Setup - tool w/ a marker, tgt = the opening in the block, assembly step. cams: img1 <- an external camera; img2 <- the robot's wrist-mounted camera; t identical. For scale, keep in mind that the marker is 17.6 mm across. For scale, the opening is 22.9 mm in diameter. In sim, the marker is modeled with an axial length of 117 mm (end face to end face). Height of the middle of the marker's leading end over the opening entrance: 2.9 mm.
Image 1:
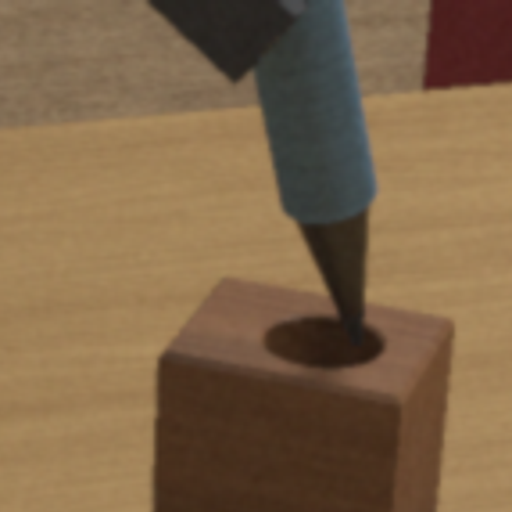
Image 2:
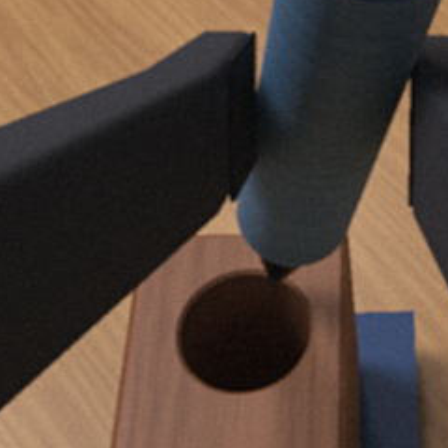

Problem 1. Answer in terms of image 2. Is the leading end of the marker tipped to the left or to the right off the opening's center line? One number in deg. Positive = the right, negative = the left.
-8

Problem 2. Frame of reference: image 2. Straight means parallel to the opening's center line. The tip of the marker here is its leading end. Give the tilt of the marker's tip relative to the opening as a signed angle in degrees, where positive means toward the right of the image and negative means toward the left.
-8°

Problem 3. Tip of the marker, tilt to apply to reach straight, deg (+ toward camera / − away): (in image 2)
13°

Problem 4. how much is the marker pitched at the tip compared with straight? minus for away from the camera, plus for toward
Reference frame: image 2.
-13°

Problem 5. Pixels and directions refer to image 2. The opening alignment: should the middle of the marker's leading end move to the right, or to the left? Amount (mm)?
left, 6.8 mm

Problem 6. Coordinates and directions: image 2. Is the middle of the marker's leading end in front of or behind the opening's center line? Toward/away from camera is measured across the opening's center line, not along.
behind

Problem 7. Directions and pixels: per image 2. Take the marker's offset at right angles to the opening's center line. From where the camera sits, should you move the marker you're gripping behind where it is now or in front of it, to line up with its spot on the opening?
In front
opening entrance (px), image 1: (323, 340)
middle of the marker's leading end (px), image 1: (358, 344)
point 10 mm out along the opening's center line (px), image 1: (326, 290)
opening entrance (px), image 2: (245, 329)
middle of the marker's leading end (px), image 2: (274, 279)
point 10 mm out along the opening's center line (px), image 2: (238, 300)
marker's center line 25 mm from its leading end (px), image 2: (289, 227)
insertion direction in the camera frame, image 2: [0.01, 0.66, 0.75]
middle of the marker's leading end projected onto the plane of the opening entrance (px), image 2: (276, 287)
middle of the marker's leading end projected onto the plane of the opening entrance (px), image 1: (356, 358)
